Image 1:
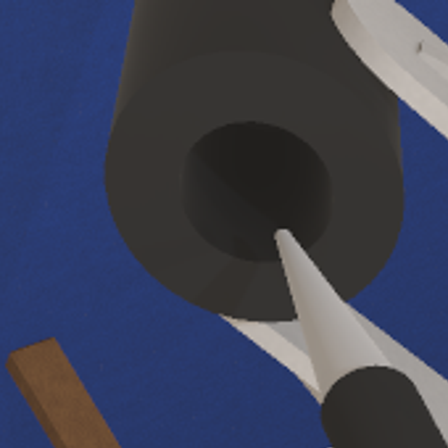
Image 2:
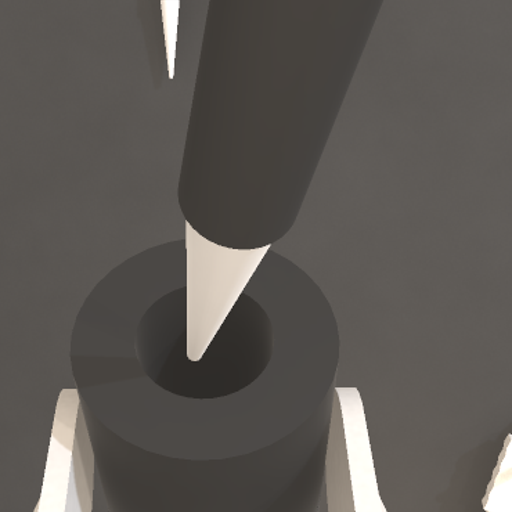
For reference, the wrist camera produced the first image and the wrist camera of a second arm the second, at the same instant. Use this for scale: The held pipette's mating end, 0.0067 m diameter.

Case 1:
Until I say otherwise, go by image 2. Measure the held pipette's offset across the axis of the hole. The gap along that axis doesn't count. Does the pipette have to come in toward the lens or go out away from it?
out
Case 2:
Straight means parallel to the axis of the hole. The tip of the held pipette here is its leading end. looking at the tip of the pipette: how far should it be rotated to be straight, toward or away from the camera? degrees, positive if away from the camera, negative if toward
-12.8°
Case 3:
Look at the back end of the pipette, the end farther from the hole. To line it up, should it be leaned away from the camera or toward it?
Away
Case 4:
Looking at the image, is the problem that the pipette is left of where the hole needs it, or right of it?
It's left of it.
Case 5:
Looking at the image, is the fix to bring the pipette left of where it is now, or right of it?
The fix is to bring it right.
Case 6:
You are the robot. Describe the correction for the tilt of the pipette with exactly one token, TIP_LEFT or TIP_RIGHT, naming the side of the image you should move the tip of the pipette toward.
TIP_RIGHT
